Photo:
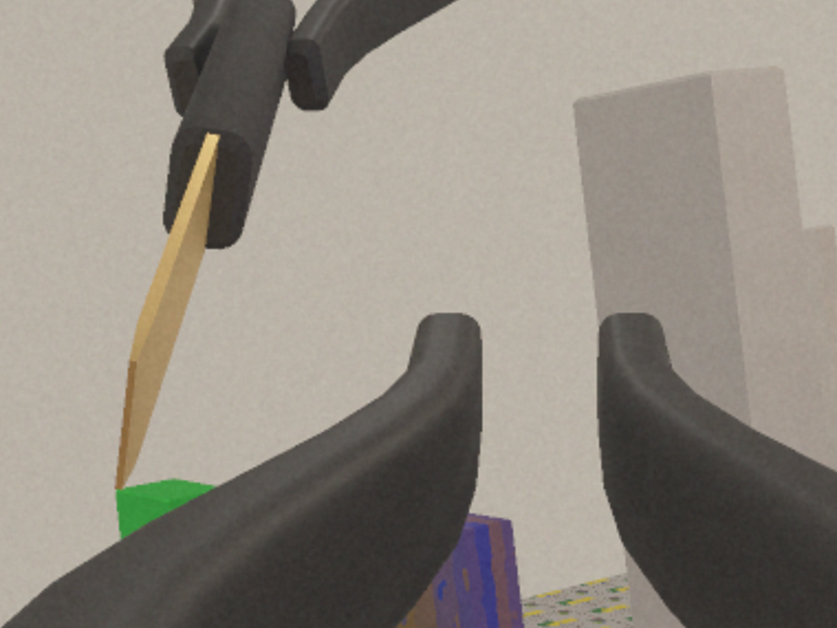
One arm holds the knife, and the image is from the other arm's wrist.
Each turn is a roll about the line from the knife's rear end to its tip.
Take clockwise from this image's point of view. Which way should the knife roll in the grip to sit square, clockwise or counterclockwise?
Counterclockwise
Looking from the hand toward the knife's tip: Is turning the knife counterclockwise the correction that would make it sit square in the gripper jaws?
No
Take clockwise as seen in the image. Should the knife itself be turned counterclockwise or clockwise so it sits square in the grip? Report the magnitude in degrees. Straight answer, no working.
17° counterclockwise
